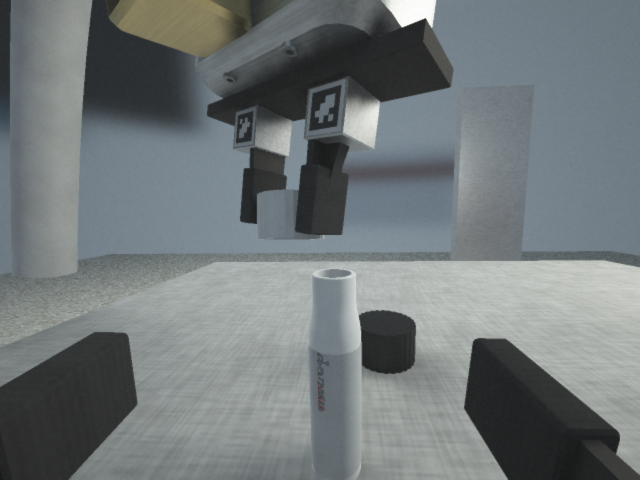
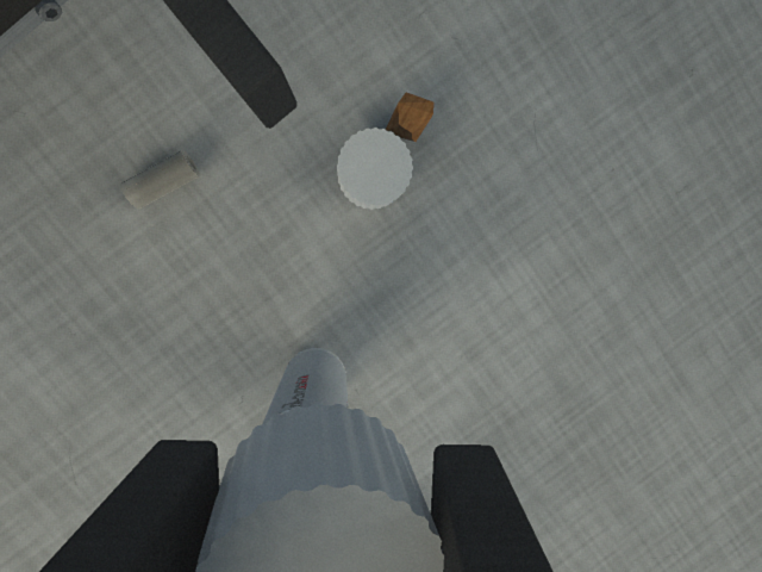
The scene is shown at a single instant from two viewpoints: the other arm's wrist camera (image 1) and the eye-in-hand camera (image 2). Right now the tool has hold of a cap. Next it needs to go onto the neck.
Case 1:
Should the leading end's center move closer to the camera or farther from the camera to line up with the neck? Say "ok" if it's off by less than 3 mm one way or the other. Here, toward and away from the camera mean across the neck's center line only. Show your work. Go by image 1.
Image 1: leading end at (291, 239), neck at (333, 273)
Image 2: leading end at (319, 491), neck at (287, 538)
Let g be the gap along the axis, d the offset away from image 1's camera, and s the offset to the right in image 1
s ≈ -18.2 mm
In image 1 it looks 14.4 mm out along the axis: 0.97 g + 0.24 d + 0.02 s = 14.4
In image 2 it looks 3.3 mm across the axis (right is positive): 0.8 d - 0.59 s = 3.3
Solving: g = 17.5 mm, d = -9.3 mm
So: Farther
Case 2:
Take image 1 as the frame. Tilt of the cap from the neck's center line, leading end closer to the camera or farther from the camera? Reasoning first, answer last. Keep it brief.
If it were straight, the cap would be seen about 84° from end-on
It's seen about 91° from end-on
Its tail end leans 91 - 84 = 7° farther from the camera, so its leading end points closer to the camera
So: Closer
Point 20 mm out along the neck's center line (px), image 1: (333, 230)
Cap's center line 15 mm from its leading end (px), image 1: (291, 203)
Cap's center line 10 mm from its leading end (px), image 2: (321, 544)
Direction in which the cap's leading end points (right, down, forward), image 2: [-0.17, -0.19, 0.97]
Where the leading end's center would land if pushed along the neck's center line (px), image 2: (323, 438)
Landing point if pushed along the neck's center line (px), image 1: (292, 279)
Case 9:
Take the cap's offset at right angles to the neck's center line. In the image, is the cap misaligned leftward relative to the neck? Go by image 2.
No
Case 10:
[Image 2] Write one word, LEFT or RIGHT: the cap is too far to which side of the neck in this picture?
RIGHT
